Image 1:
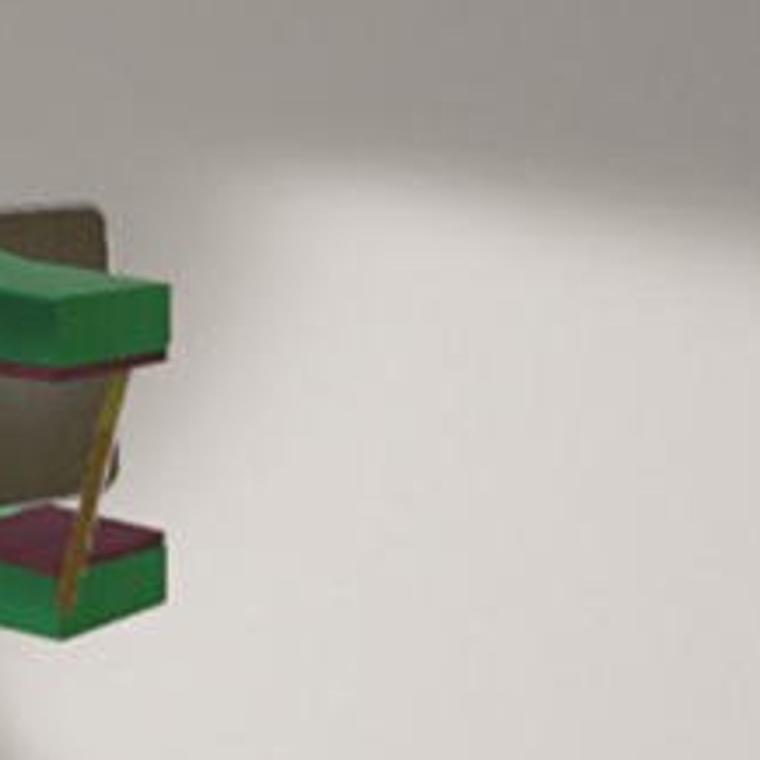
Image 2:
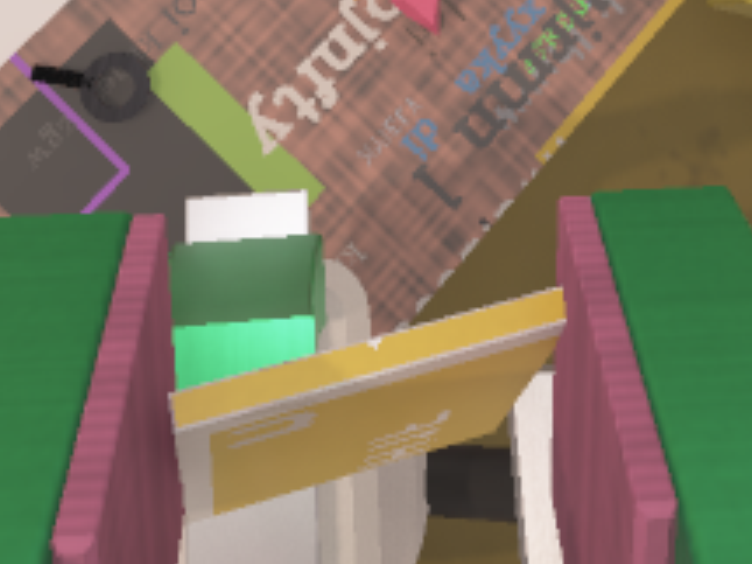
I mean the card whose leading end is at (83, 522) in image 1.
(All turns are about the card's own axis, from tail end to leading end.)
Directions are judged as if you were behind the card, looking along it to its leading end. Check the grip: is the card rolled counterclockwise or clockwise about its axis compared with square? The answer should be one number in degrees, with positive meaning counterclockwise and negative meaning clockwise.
13
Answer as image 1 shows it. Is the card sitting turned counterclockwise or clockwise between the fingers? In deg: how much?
Clockwise, 13 degrees
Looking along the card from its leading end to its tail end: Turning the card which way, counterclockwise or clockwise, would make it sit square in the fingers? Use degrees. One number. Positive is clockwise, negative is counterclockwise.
-13
